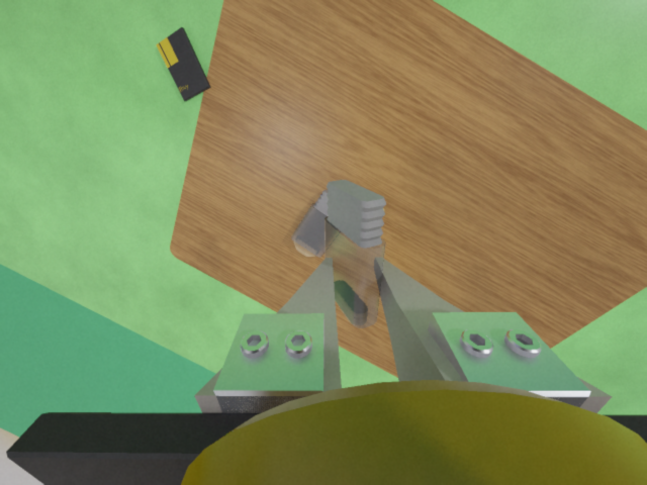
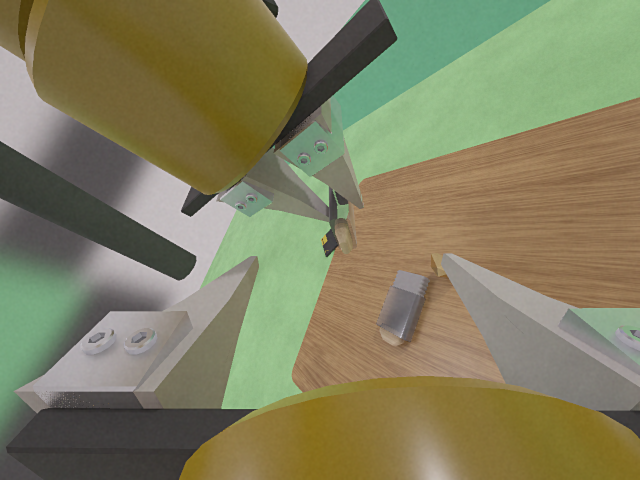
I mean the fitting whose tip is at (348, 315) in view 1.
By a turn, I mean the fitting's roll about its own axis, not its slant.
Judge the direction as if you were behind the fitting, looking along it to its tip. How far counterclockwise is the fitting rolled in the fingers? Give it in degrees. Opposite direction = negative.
25
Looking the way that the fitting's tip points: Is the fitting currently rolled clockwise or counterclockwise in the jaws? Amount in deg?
counterclockwise, 25°
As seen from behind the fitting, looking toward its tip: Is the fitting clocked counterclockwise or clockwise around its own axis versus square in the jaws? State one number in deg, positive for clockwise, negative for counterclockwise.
-25
